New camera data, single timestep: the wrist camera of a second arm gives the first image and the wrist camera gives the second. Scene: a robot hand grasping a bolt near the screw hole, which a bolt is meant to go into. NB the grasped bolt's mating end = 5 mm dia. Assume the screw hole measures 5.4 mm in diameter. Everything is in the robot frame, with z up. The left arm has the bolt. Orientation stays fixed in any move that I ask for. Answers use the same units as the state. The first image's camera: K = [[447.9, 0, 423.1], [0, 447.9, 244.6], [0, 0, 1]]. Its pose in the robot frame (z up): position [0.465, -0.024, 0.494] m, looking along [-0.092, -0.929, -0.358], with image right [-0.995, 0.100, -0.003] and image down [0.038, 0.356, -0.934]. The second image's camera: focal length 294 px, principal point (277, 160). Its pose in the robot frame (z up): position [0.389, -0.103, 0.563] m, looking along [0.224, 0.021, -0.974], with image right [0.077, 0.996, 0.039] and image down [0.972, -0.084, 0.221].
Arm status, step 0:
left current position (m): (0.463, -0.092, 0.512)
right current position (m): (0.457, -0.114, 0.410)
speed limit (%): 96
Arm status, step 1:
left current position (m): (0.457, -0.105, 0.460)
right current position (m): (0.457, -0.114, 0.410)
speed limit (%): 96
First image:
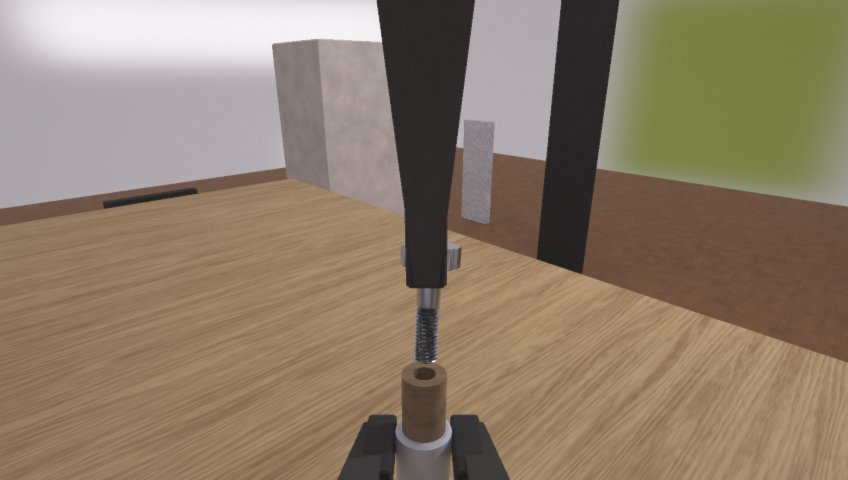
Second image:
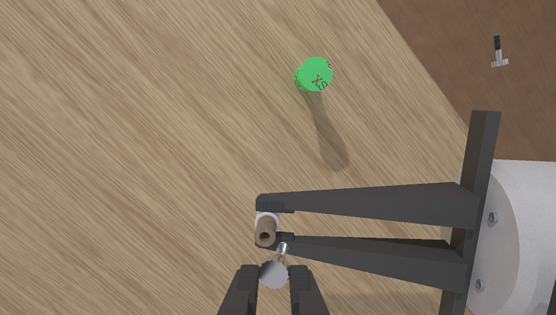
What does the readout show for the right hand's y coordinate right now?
-0.114 m
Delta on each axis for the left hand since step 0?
(-0.006, -0.013, -0.052)
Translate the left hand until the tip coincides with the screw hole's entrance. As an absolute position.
(0.456, -0.113, 0.450)
